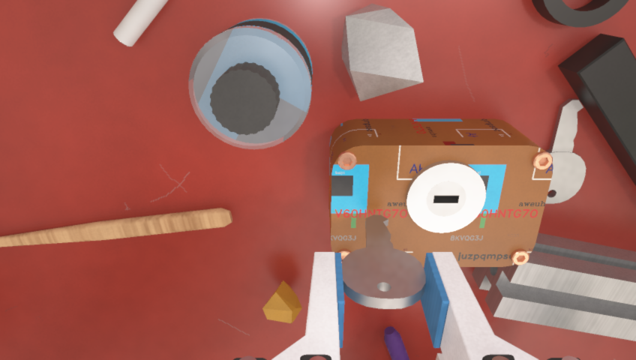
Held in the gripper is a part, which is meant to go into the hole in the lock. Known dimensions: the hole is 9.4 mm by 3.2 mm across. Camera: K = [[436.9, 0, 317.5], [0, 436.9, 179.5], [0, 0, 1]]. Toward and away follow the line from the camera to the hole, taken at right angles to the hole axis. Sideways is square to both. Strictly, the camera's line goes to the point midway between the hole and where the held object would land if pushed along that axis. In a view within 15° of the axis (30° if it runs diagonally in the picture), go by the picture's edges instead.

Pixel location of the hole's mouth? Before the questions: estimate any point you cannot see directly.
x=446, y=199

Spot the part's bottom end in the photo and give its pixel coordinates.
x=376, y=217

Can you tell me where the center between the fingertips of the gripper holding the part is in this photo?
x=381, y=274

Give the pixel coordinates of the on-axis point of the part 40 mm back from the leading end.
x=383, y=285

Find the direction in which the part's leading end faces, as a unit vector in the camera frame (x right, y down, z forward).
[0.08, -0.42, 0.90]

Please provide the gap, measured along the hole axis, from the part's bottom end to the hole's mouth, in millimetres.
1 mm

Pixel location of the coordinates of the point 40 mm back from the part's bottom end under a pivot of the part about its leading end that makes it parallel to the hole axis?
x=393, y=285

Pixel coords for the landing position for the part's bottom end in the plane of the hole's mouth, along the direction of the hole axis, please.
x=376, y=216

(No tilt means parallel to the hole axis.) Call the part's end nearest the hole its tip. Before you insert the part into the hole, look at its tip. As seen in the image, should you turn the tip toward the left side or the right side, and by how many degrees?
The left side, 4 degrees

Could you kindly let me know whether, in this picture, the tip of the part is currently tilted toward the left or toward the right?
The tip is tilted toward the right.

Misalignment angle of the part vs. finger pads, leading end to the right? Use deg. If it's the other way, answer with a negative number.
4
